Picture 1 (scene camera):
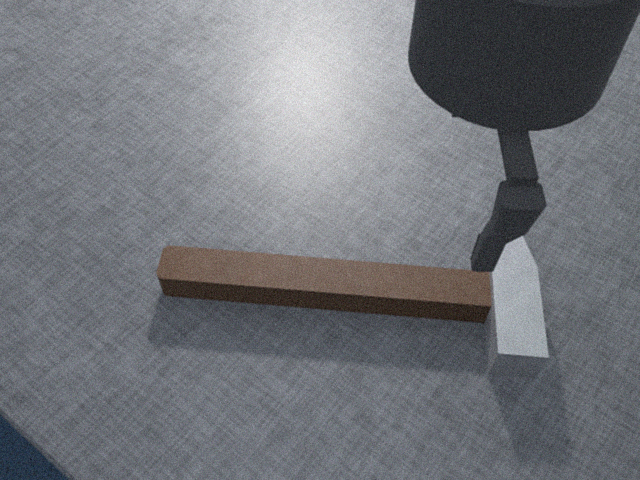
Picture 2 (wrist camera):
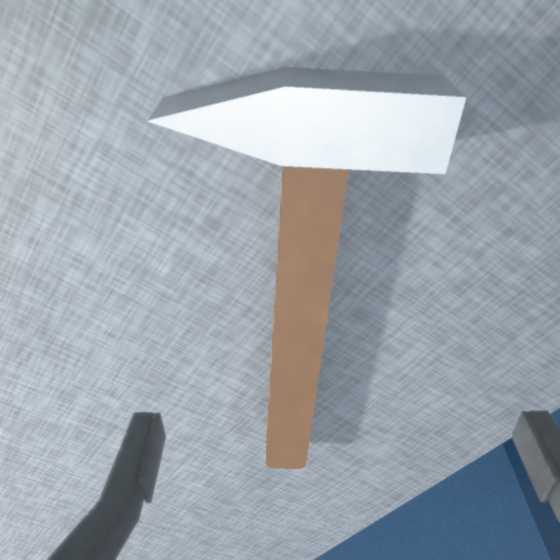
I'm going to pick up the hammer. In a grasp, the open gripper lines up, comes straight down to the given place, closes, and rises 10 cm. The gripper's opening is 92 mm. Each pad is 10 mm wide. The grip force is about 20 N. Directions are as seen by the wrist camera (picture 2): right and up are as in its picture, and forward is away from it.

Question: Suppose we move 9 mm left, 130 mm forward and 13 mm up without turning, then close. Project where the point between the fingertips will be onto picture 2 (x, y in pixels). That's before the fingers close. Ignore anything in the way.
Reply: (292, 326)

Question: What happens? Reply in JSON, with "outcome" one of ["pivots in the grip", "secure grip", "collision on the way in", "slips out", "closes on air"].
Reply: {"outcome": "pivots in the grip"}
